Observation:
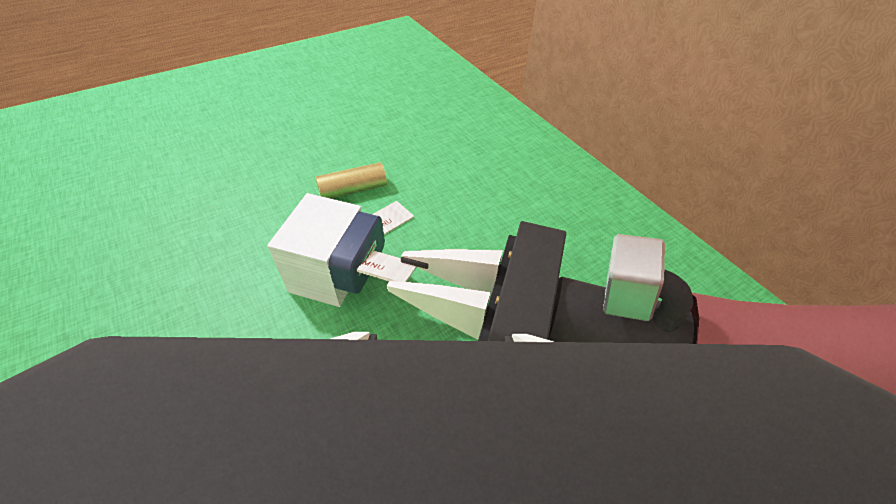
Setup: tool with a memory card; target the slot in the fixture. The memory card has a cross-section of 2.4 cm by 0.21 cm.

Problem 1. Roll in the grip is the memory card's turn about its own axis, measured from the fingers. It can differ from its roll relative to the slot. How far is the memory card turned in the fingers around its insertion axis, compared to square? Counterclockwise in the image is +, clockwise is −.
-19°
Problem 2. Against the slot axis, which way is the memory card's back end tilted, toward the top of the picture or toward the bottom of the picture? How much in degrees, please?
Down, 1 degree
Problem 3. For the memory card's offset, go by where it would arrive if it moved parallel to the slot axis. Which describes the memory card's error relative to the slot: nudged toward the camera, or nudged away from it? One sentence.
It's nudged toward the camera.
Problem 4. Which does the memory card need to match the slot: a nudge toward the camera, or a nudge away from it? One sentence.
It needs a nudge away from the camera.
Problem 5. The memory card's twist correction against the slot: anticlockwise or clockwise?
The twist correction is anticlockwise.
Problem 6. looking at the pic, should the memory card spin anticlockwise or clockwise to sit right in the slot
anticlockwise
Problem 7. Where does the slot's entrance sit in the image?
[367, 257]
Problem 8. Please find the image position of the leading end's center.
[365, 260]
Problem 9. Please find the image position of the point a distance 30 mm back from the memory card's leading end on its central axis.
[408, 273]
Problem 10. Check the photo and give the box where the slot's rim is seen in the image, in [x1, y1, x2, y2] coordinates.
[359, 243, 375, 272]
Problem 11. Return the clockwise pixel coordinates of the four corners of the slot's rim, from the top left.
[374, 243], [375, 245], [360, 272], [359, 270]
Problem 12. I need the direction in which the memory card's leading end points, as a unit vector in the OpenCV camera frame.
[-0.94, -0.26, 0.21]
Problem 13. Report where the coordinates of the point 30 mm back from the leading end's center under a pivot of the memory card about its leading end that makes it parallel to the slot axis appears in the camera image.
[409, 272]
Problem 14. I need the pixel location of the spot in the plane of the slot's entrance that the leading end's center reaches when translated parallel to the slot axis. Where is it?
[362, 260]
